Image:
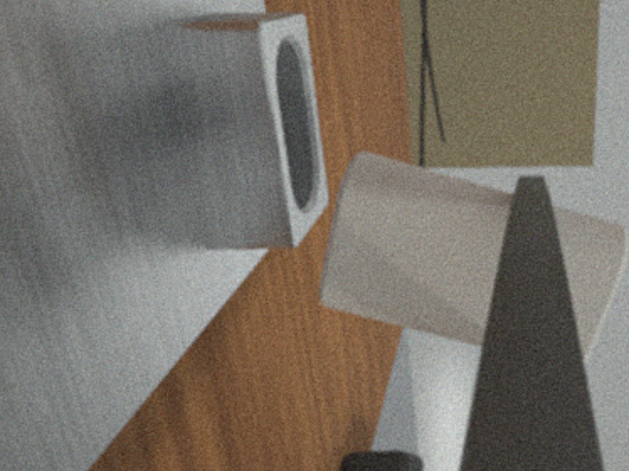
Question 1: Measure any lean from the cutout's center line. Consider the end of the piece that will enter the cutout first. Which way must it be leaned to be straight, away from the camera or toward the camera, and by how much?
Away from the camera, 3°
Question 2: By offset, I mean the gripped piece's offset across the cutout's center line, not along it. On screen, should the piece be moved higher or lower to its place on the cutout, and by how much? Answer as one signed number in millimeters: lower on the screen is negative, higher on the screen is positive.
+20.3 mm
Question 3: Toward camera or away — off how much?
7.3 mm toward the camera.
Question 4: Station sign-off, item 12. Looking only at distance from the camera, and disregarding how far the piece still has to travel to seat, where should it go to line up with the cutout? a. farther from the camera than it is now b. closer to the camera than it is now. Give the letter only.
a
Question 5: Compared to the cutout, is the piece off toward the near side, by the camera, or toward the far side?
Toward the near side, 7.3 mm.
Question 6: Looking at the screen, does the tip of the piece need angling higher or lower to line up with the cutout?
Lower
